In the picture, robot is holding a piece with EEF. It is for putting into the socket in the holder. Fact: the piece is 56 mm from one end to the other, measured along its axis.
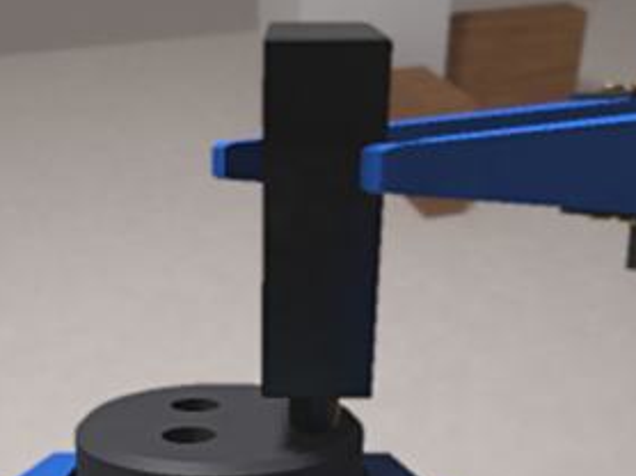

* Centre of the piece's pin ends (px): [312, 402]
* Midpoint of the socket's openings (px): [192, 419]
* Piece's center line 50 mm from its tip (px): [322, 72]
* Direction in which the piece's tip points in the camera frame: [0.00, 0.91, 0.41]
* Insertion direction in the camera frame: [0.00, 0.97, 0.26]
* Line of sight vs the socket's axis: 73 degrees
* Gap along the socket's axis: 1.9 mm
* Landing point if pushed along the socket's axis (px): [311, 413]
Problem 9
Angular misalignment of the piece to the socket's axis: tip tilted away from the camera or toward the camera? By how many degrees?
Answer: Away, 9 degrees
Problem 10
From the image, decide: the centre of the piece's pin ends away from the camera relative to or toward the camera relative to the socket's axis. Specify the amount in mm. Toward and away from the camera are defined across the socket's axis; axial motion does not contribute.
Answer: Away, 2.8 mm
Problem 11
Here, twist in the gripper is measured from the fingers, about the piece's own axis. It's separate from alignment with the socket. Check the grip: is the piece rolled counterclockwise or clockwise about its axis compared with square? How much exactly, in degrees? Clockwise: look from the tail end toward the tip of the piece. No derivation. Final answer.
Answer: Clockwise, 31 degrees
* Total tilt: 9 degrees
